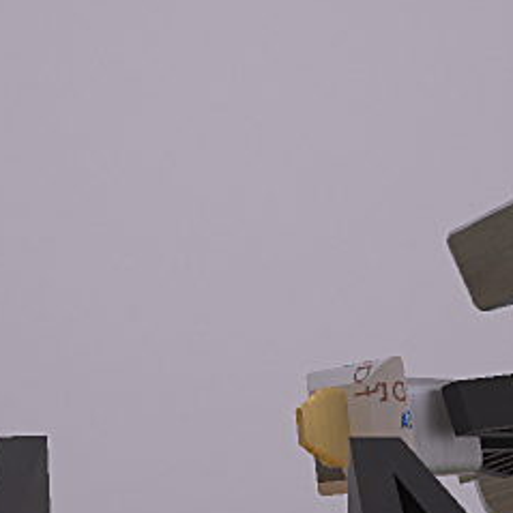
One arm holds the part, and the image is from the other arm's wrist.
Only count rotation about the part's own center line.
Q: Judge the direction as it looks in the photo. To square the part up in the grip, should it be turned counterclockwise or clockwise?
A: Counterclockwise
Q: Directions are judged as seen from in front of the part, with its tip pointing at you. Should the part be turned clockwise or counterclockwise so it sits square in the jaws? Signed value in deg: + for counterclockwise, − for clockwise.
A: 11
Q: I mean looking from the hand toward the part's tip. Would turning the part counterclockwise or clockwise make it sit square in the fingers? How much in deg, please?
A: Clockwise, 11°
